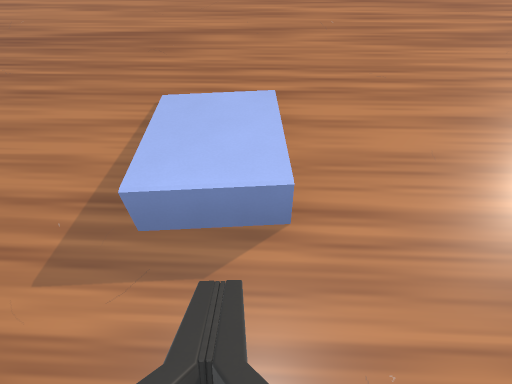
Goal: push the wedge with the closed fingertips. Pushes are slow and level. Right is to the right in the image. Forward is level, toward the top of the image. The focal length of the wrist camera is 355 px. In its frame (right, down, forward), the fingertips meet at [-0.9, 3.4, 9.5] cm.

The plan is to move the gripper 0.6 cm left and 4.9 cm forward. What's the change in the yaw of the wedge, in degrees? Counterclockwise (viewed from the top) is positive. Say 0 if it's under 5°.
0

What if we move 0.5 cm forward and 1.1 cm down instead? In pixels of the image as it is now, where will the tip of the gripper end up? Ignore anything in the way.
[226, 314]

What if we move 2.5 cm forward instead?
[227, 238]

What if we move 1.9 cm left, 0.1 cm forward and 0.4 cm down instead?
[157, 319]
